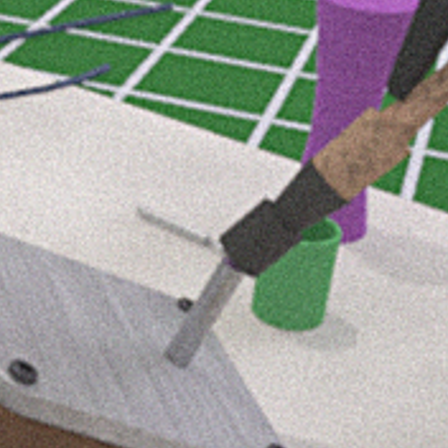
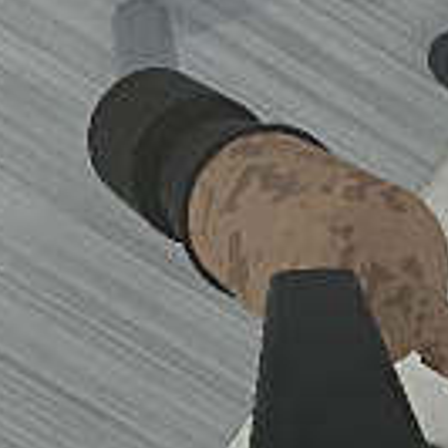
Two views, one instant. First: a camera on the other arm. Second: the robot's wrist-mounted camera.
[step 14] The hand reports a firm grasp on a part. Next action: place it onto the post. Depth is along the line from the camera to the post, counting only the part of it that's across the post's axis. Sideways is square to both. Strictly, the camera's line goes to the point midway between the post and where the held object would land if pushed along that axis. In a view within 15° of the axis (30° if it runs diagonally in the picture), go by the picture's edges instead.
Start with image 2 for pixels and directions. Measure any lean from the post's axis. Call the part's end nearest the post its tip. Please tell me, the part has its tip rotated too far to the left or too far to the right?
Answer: Too far to the left.
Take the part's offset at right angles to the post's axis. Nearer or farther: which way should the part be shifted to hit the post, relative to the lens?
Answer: Nearer
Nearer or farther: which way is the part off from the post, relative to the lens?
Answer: Farther
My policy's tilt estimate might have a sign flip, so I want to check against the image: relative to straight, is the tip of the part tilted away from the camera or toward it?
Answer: The tip is tilted away from the camera.
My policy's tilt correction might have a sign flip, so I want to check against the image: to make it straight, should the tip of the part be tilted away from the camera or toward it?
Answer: The tip should be tilted toward the camera.
